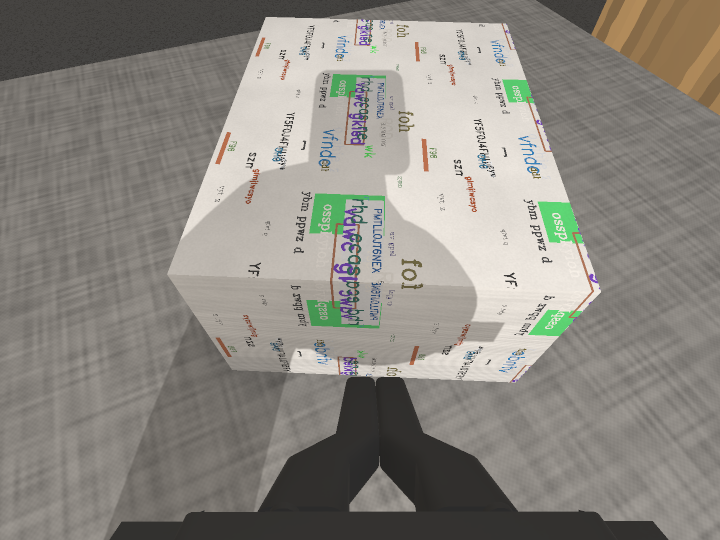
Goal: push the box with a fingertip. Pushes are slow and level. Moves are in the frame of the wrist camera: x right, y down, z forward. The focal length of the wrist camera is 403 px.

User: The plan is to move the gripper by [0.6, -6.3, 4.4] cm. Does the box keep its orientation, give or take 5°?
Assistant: Yes

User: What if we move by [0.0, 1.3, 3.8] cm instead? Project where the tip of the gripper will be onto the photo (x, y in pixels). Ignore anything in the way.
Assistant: [371, 398]

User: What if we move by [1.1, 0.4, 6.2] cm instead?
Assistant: [393, 360]
